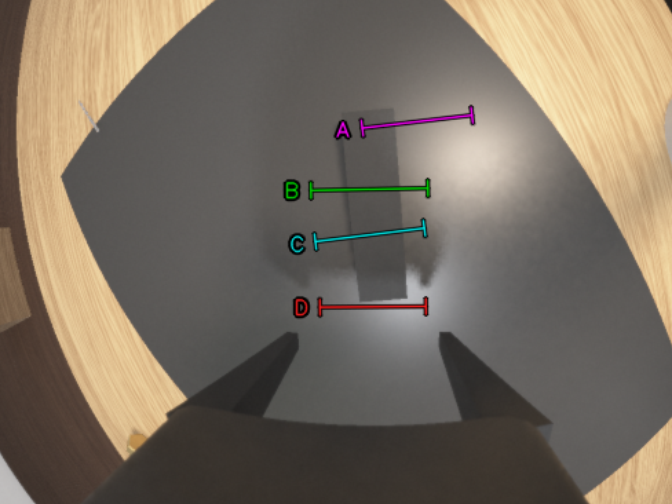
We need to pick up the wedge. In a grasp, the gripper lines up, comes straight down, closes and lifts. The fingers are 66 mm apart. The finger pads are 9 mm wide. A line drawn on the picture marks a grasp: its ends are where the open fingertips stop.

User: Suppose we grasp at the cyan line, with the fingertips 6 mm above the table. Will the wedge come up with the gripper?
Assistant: Yes.
